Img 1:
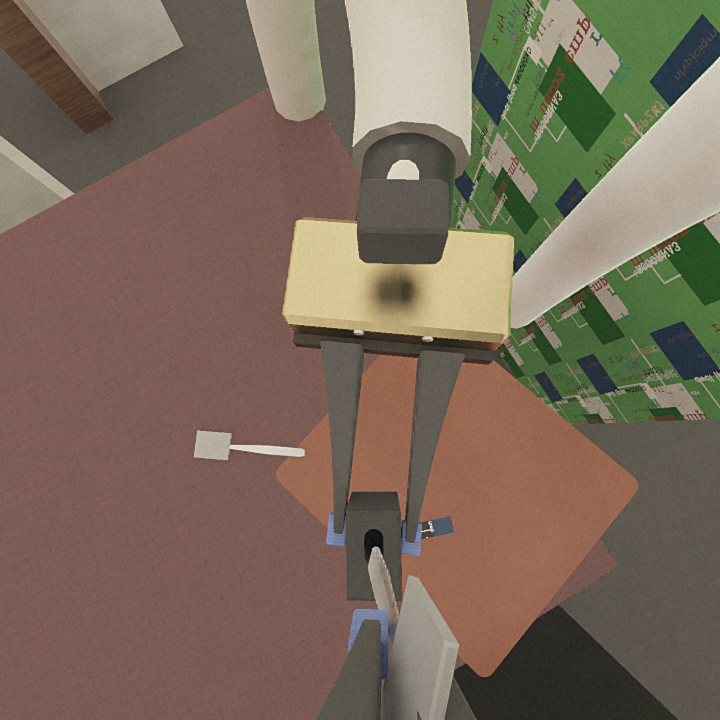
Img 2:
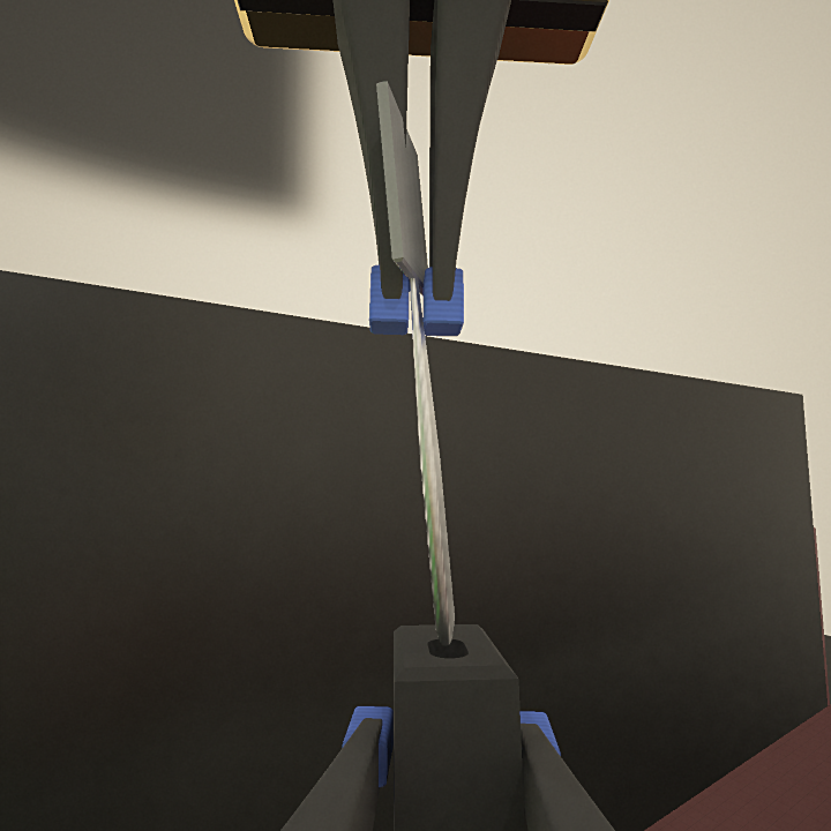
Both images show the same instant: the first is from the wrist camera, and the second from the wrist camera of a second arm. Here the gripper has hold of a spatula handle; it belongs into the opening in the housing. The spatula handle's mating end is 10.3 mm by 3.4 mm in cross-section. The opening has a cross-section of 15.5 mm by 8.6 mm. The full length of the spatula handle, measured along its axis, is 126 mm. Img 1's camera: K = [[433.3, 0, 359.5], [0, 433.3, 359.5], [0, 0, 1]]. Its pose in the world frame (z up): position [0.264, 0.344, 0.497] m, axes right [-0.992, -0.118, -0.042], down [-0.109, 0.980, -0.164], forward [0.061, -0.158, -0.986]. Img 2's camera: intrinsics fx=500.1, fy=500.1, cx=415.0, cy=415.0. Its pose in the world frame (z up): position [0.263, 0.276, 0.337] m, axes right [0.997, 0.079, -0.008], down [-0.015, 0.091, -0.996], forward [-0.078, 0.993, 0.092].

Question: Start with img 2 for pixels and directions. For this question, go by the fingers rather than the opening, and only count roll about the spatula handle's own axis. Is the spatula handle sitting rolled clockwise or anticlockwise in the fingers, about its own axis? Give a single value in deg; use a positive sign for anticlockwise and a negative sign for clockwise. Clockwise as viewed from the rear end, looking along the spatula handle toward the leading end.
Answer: -15

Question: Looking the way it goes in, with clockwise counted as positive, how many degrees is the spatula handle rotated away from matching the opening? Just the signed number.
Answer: +16

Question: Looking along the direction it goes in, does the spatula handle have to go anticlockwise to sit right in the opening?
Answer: Yes

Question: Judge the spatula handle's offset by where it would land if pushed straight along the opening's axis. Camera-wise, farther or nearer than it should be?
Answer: Farther

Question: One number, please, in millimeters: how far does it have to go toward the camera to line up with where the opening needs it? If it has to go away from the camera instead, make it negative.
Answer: +4.1 mm

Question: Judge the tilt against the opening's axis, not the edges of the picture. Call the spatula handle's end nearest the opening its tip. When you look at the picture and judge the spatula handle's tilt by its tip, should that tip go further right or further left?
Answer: The tip should go further left.

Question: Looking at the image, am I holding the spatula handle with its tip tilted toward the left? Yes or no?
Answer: No

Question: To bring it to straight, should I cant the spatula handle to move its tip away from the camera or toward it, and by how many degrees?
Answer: Tip toward the camera, 8°

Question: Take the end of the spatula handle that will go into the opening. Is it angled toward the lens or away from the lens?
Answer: Away from the lens
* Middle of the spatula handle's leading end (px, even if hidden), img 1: [373, 557]
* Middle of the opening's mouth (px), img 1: [373, 546]
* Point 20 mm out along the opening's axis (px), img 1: [373, 564]
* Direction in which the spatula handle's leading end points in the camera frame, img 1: [-0.04, 0.21, 0.98]
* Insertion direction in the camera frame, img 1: [0.05, 0.08, 1.00]
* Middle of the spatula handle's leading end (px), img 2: [447, 640]
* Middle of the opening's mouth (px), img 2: [447, 647]
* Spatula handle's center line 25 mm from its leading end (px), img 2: [437, 533]
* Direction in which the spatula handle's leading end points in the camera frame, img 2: [0.09, 0.99, -0.04]
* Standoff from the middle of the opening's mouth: 0.6 mm
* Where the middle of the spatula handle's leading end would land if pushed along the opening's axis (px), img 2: [447, 642]
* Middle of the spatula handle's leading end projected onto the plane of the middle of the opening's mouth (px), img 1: [373, 556]

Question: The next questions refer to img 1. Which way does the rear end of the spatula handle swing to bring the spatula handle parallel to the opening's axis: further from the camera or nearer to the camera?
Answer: Further

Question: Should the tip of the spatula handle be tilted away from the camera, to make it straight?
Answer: No
